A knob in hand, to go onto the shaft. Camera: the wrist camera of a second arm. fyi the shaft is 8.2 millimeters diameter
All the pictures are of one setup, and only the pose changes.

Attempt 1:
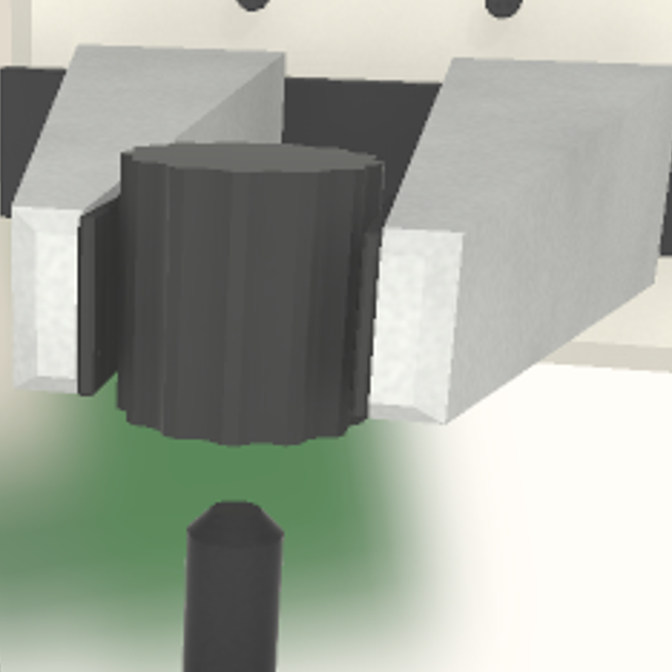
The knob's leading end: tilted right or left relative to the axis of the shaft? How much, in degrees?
0.0 deg
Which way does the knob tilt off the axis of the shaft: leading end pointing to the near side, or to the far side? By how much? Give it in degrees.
0.0 deg
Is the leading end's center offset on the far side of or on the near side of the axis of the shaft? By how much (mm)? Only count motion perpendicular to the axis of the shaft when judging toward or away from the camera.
0.0 mm
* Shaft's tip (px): (236, 509)

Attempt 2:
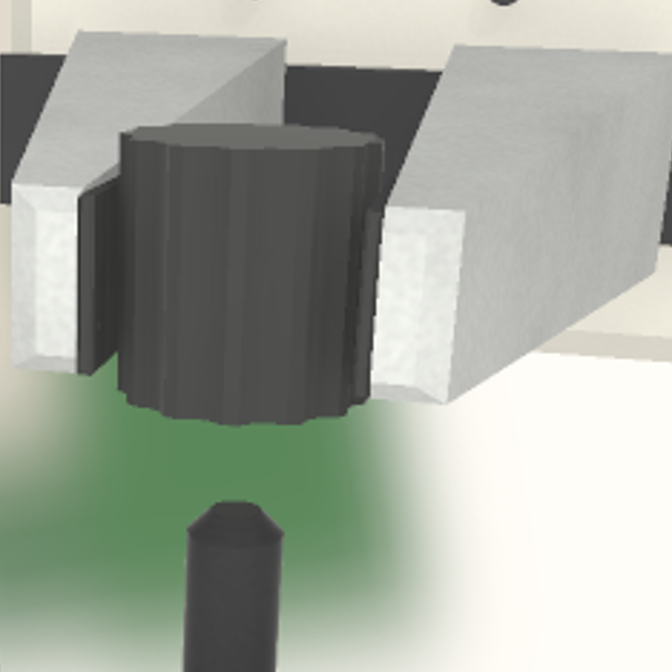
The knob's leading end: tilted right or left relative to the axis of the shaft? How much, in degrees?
Right, 0.3 deg
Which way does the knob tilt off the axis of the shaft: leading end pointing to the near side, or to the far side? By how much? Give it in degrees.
Near side, 0.1 deg
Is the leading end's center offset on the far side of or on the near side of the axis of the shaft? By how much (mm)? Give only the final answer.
Far side, 0.1 mm
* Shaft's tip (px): (236, 509)

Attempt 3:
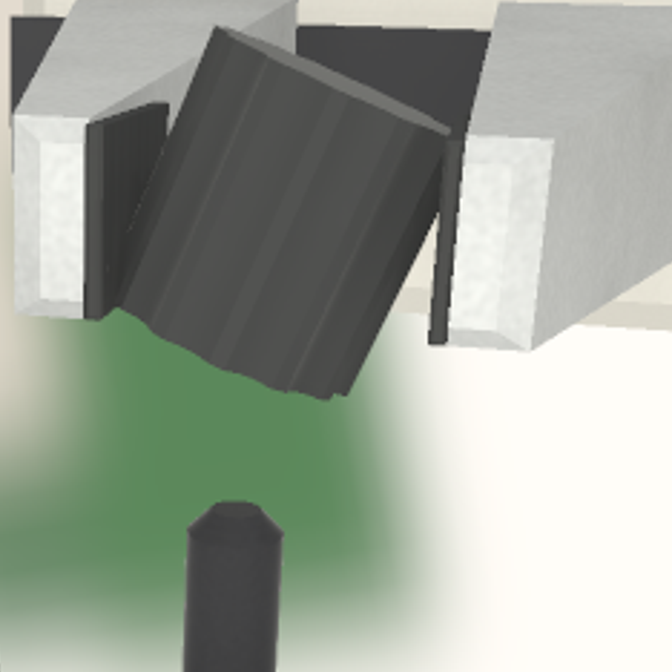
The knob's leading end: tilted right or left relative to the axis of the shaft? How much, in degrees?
Left, 21.7 deg
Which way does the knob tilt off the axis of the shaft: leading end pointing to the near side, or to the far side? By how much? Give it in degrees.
Far side, 1.0 deg
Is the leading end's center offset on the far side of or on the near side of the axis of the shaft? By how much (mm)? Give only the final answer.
Near side, 5.9 mm
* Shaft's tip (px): (236, 509)
